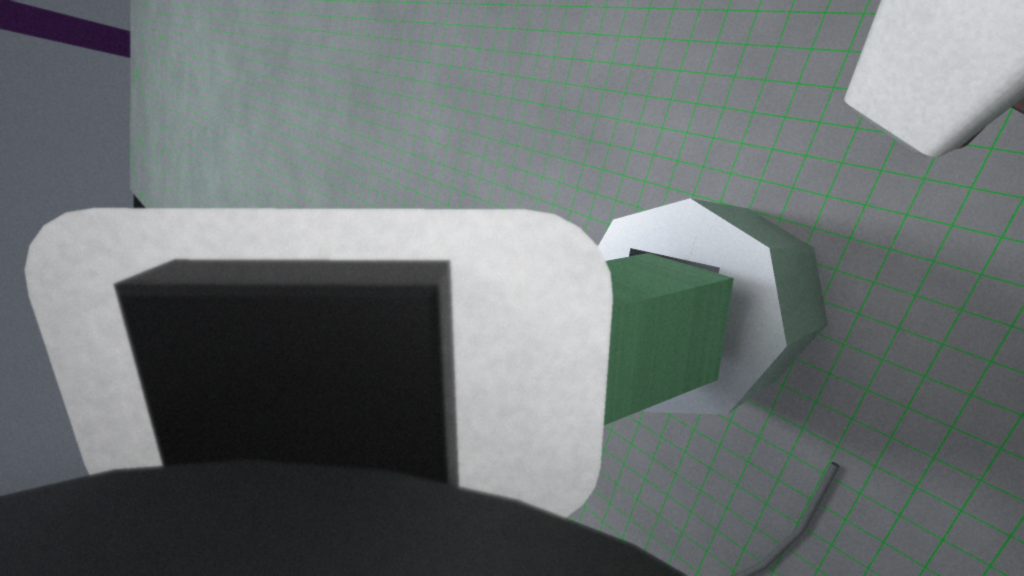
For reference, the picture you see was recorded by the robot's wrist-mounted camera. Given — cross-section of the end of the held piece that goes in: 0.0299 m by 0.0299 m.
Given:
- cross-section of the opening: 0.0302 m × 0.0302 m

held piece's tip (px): [681, 313]
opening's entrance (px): [662, 303]
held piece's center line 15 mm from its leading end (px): [644, 323]
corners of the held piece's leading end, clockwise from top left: [648, 253], [733, 277], [718, 379], [639, 341]
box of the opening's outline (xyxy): [613, 247, 720, 363]
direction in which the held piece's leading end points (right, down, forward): [0.85, -0.17, 0.50]
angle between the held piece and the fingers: 58.3 degrees
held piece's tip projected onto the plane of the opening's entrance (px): [692, 310]
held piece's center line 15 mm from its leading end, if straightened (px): [657, 318]
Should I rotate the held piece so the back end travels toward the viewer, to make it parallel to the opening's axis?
yes
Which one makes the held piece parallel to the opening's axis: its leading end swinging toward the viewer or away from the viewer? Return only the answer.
away
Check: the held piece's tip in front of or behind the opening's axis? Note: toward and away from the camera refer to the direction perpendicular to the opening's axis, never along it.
in front
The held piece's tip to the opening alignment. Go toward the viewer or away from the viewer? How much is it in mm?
9 mm away
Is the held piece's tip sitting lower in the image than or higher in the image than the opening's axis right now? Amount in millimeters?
4 mm lower
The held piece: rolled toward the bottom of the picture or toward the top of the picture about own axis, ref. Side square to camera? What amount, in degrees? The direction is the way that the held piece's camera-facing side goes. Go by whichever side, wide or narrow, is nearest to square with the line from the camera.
31.0 degrees down
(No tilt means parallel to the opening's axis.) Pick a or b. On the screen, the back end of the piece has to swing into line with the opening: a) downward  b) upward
b
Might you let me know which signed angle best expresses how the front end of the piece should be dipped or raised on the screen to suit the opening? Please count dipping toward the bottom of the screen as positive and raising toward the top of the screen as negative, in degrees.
+2.4°
